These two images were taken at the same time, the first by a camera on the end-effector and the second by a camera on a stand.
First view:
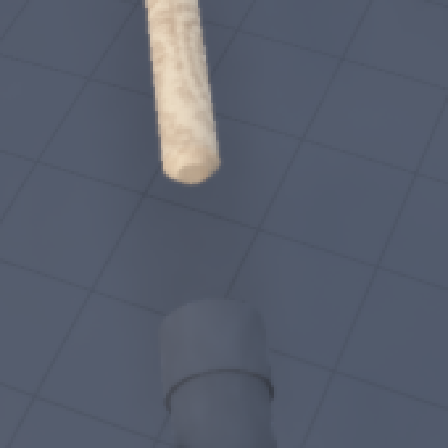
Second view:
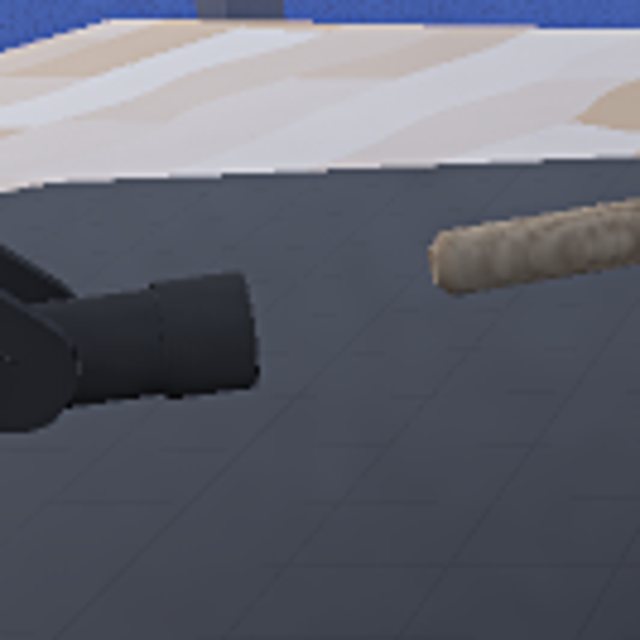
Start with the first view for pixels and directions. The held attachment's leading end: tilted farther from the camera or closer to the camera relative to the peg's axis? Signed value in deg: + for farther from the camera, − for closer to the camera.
2
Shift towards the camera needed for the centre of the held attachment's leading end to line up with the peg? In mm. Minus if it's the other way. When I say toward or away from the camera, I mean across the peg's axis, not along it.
4.2
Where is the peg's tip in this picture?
(192, 174)
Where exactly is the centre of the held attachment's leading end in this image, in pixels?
(211, 328)
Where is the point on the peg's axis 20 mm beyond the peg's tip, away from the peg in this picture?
(205, 279)
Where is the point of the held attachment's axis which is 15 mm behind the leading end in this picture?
(221, 415)
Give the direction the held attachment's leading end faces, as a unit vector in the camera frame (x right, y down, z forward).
[-0.13, -0.85, 0.52]
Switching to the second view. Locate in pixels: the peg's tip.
(433, 266)
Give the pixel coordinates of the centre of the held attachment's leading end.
(248, 328)
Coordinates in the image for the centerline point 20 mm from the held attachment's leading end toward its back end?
(98, 349)
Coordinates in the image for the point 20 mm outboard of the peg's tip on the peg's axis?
(288, 291)
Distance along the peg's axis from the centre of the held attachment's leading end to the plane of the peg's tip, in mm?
25.9 mm
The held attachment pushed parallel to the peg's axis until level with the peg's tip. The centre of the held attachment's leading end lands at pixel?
(437, 296)
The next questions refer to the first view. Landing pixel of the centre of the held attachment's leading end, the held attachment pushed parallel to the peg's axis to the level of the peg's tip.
(194, 190)
